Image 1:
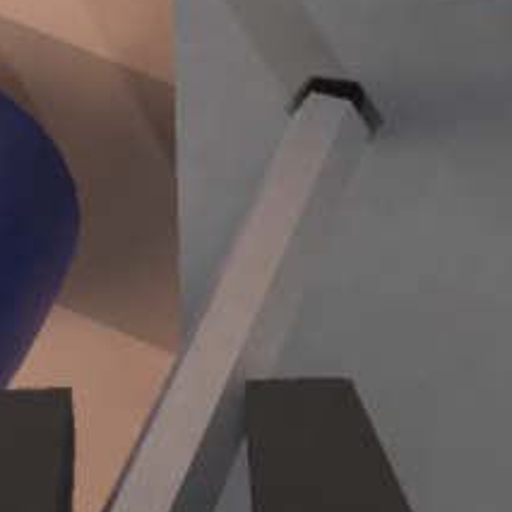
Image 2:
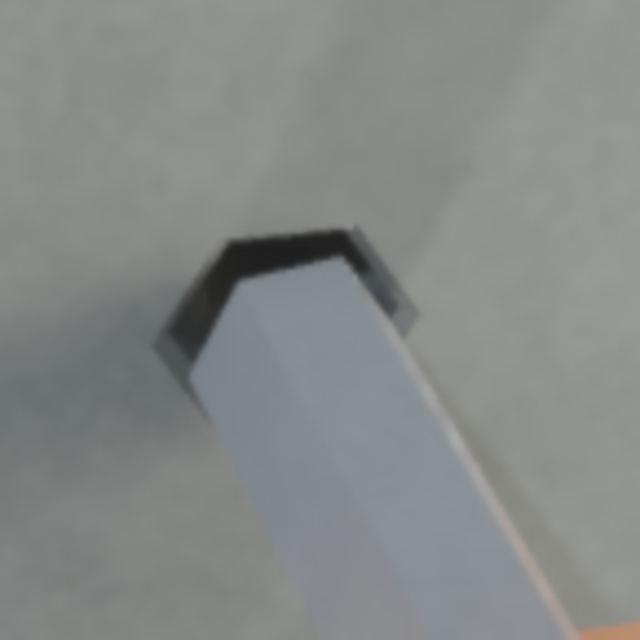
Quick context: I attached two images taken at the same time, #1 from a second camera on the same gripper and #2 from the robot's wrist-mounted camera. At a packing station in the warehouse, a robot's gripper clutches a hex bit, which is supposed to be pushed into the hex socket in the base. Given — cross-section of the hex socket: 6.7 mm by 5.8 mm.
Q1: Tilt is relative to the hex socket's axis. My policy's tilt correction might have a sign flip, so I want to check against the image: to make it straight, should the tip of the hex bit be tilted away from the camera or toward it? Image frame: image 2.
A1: The tip should be tilted toward the camera.
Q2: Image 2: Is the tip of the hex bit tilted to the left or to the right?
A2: The tip is tilted to the left.
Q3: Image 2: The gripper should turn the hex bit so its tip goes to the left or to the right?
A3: So the tip goes to the right.
